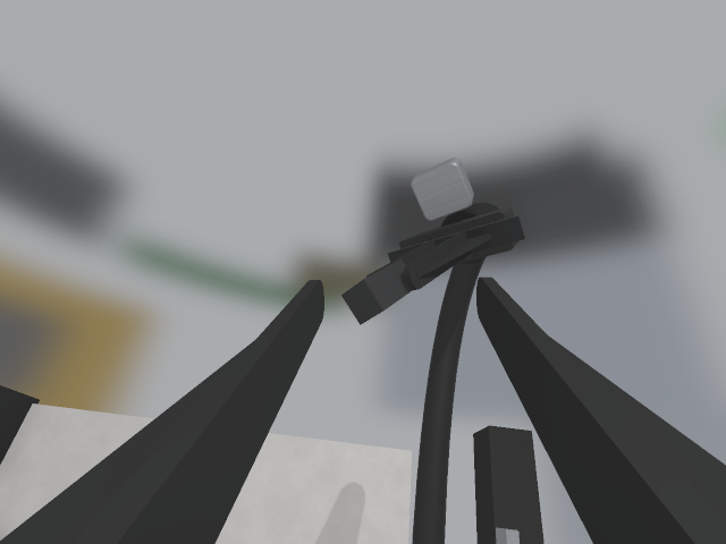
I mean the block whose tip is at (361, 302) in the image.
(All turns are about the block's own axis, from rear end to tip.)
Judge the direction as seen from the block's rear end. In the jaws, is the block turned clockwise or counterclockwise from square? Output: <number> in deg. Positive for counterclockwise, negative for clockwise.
-17
